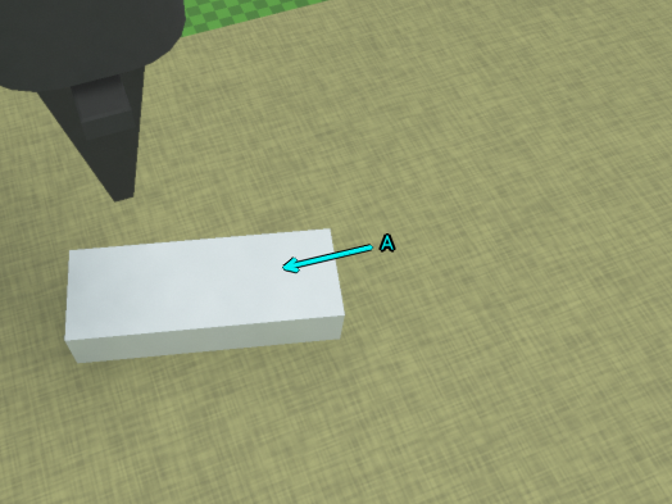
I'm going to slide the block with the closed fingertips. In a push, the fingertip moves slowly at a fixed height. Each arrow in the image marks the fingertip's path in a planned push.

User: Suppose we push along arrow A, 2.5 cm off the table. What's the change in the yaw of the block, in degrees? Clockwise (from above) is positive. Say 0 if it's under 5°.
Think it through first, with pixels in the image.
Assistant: The push goes from (370, 247) to (285, 267).
In the image, it goes mostly left.
The center of mass is at (205, 294). Projected to the push's height, it's at (204, 286).
The push's line passes through the center of mass.
Pushing left, through the center of mass, slides it with almost no turn.
Answer: 0
